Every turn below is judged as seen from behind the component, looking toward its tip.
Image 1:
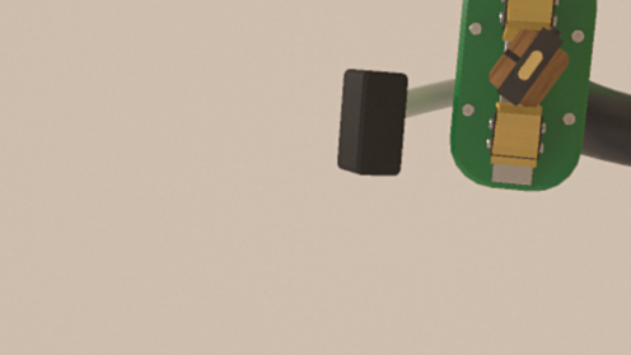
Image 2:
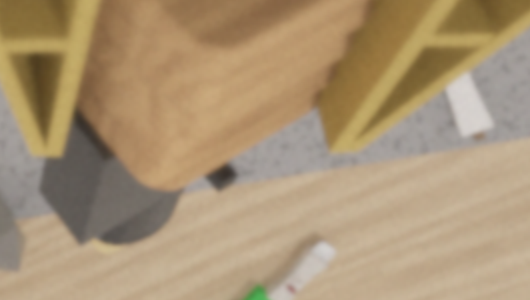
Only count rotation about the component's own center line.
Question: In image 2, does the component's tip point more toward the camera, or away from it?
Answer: Away
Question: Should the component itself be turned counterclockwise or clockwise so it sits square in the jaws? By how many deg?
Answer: Clockwise, 30°
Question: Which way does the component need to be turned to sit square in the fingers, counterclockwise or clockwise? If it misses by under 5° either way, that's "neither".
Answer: Clockwise
